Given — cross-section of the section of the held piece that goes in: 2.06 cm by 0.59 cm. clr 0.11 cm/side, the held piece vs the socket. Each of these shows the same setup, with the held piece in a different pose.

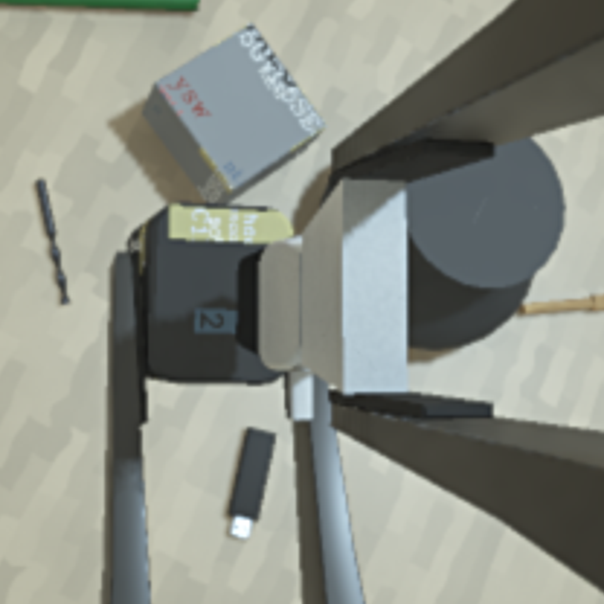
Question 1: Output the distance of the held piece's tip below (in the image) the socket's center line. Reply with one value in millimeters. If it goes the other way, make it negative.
+2.6
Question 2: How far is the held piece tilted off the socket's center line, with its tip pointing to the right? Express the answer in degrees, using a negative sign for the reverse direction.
+2.0
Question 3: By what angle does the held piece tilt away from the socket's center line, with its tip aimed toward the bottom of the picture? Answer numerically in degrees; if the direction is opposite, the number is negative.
+1.1
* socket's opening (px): [256, 302]
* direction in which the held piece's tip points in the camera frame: [-0.22, 0.05, 0.98]

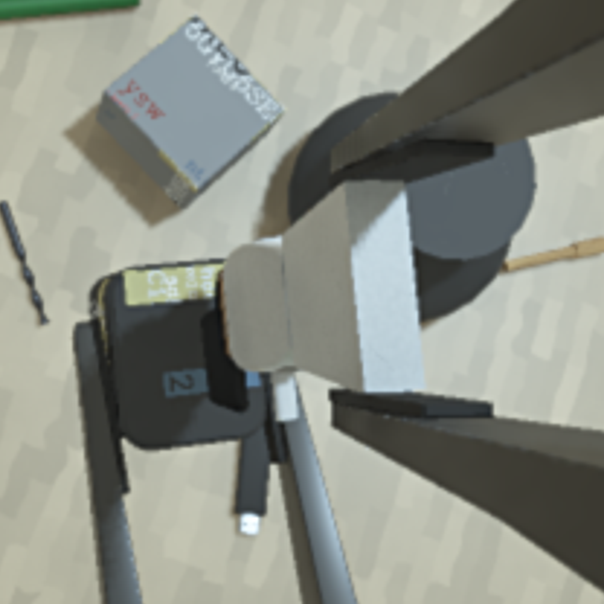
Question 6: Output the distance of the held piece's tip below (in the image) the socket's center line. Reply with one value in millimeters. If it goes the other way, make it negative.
-8.5
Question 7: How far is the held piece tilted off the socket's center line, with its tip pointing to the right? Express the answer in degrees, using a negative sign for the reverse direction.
-5.4
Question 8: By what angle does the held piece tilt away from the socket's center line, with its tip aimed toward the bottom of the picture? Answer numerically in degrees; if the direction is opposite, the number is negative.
+2.6
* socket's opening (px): [224, 357]
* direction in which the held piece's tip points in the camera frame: [-0.34, 0.05, 0.94]

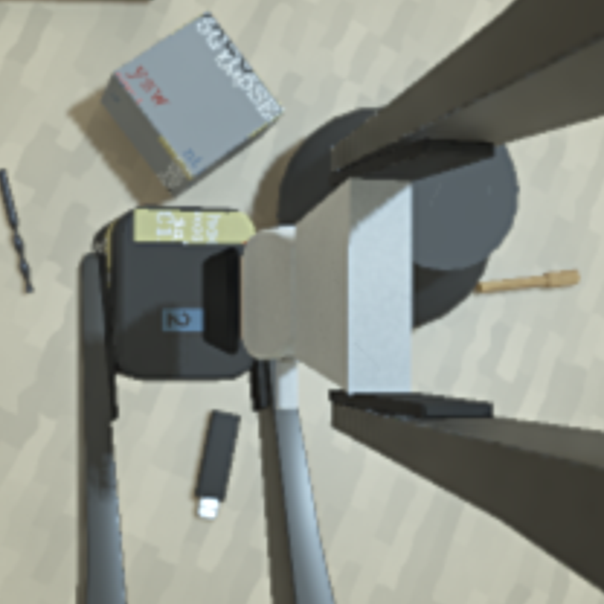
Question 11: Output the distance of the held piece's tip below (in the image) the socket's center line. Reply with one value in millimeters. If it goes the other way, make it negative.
0.0
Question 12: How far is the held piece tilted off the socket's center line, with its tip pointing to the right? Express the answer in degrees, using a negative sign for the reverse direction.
0.0
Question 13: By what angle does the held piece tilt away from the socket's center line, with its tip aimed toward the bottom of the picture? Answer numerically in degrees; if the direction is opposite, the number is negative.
0.0
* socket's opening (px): [220, 300]
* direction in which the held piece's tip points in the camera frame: [-0.28, 0.01, 0.96]

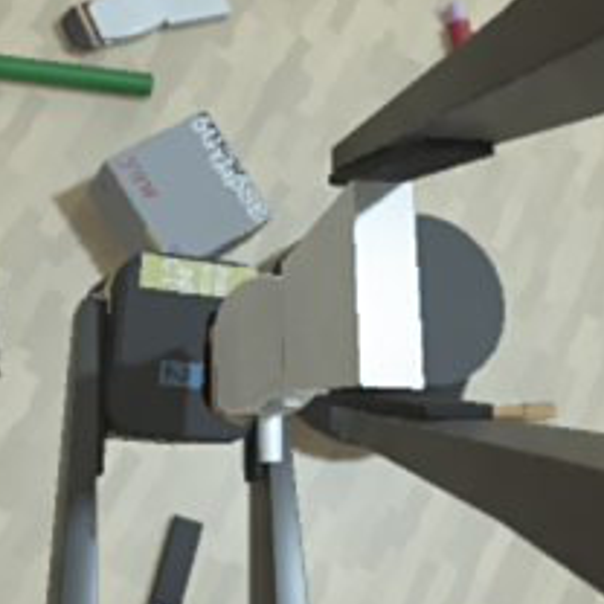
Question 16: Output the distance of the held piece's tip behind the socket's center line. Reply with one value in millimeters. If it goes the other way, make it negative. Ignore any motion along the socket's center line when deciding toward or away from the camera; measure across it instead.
-5.4
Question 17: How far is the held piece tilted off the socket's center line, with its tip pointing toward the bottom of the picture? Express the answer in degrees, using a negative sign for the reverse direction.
+5.8
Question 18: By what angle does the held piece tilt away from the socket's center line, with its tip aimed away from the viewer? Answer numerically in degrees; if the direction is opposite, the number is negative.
-4.8
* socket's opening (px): [223, 358]
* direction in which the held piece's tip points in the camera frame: [-0.38, 0.22, 0.90]

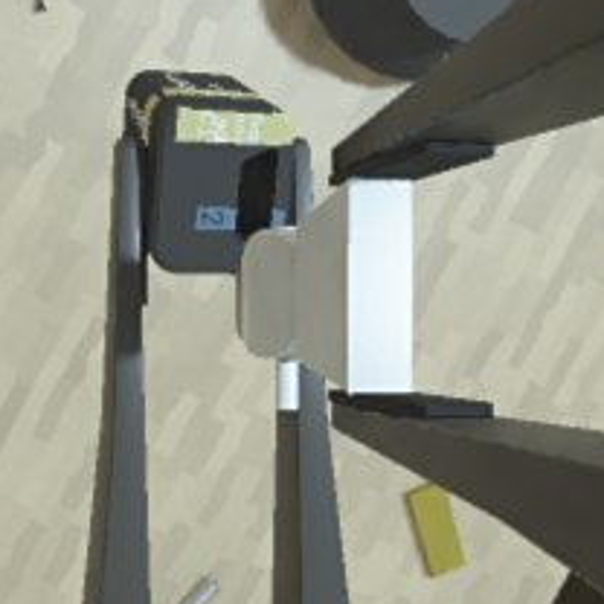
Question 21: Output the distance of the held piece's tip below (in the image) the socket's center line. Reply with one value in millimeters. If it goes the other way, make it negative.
+11.6
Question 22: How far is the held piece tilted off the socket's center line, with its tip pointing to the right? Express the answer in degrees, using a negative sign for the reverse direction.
-1.0
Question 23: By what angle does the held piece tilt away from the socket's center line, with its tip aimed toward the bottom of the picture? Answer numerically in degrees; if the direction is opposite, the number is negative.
+20.4
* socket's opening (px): [255, 201]
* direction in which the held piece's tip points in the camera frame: [-0.28, 0.01, 0.96]
